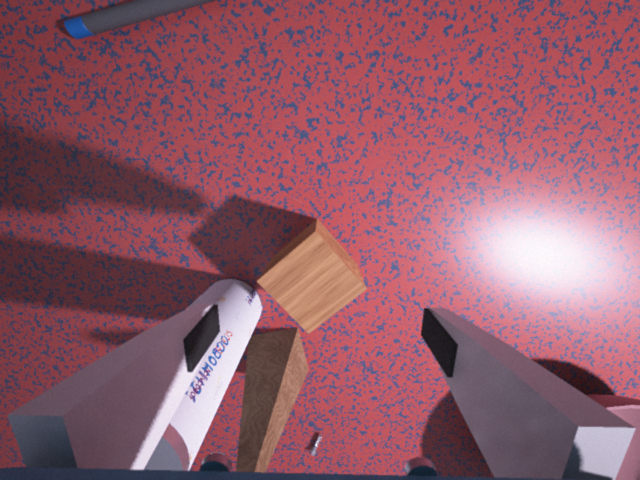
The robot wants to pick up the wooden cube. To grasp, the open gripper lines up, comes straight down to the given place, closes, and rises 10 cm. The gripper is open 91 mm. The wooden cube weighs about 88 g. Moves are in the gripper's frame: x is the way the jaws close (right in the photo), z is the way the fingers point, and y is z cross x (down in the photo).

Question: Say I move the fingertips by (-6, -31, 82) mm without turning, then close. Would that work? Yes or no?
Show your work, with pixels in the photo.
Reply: Open fingertips: (252, 219) and (375, 221)
Their height above the table: 26 mm
Way in: clear.
The fingers overlap it by 27 mm from their tips.
They meet a corner or a slope.
That's too steep for friction to hold.
Answer: No

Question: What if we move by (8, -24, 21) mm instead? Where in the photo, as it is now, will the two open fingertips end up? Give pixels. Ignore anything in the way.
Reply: (247, 254) and (426, 256)

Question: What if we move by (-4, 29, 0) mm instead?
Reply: (216, 372) and (407, 376)

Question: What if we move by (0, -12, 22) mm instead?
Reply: (234, 274) and (408, 277)

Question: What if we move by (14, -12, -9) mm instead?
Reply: (241, 304) and (468, 308)

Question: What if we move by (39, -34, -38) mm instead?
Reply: (296, 281) and (638, 286)

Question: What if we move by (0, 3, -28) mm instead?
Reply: (186, 371) and (453, 376)

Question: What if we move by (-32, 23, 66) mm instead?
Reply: (215, 296) and (339, 298)

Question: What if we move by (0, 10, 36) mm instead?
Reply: (245, 300) and (396, 303)
